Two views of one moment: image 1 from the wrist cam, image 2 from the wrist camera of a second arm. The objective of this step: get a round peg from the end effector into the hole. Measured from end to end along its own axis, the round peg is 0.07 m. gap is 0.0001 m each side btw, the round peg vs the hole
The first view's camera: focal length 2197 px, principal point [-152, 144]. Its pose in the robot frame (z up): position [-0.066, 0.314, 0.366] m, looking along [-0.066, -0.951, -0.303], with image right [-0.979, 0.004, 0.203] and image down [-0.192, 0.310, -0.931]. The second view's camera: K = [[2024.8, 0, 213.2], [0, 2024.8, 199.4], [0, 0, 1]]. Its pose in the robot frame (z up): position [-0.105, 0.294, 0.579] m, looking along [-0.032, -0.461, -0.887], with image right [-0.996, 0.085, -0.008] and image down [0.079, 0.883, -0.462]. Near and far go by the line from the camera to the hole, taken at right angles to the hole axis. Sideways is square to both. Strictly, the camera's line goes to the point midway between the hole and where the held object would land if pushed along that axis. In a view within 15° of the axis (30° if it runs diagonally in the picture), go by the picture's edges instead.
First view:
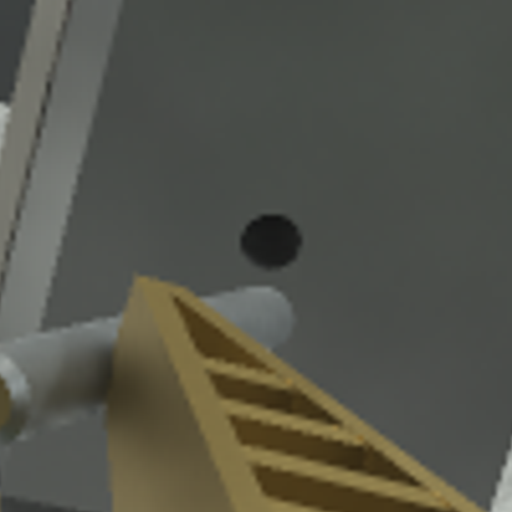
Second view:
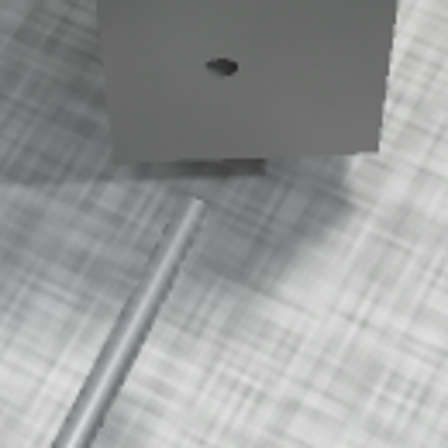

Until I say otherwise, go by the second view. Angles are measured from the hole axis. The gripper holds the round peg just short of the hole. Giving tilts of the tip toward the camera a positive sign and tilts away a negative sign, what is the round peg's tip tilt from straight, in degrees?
-14°
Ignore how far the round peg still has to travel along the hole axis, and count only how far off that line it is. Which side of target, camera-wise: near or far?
Near.
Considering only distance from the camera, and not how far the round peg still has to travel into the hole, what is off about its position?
It is too close to the camera
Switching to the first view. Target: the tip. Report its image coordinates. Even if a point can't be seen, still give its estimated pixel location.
[262, 317]
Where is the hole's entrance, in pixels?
[271, 242]
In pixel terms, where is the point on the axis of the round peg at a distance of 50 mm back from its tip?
[87, 368]
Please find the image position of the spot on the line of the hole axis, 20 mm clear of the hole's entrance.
[306, 326]
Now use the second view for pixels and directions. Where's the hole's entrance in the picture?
[220, 68]
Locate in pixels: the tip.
[195, 205]
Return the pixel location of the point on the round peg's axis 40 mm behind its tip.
[90, 409]
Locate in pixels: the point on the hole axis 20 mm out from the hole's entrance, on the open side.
[226, 180]
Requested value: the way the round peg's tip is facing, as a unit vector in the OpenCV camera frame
[0.36, -0.71, 0.61]
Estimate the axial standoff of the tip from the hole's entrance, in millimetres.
25 mm
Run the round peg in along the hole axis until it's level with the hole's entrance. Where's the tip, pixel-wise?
[189, 63]
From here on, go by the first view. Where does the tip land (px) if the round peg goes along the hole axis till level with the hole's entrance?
[224, 212]
